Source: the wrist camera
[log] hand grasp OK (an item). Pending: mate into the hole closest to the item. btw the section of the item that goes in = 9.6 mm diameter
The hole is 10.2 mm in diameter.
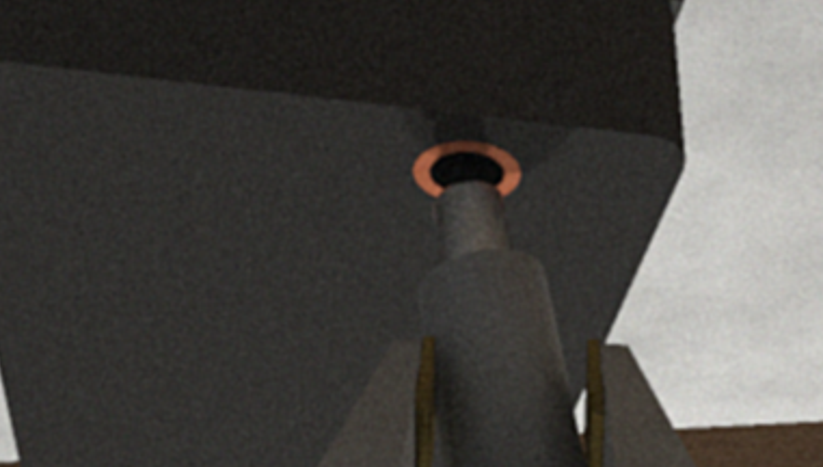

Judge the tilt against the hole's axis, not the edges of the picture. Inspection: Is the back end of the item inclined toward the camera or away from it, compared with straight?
The back end is inclined 2° toward the camera.

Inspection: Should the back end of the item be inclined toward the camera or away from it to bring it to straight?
The back end should be inclined 2° away from the camera.

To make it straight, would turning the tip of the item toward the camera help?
Yes

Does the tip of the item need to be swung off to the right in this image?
Yes.
